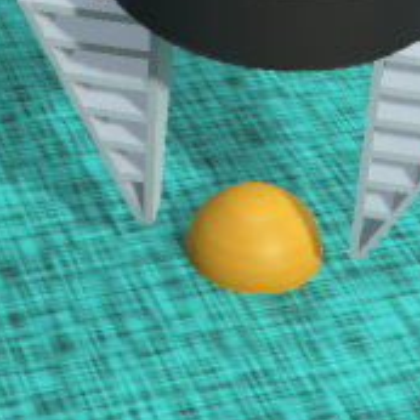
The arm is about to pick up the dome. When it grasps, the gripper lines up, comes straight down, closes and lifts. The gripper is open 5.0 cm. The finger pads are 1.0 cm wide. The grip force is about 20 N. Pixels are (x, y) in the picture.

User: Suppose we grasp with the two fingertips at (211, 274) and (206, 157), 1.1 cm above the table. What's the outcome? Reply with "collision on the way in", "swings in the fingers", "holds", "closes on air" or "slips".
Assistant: slips
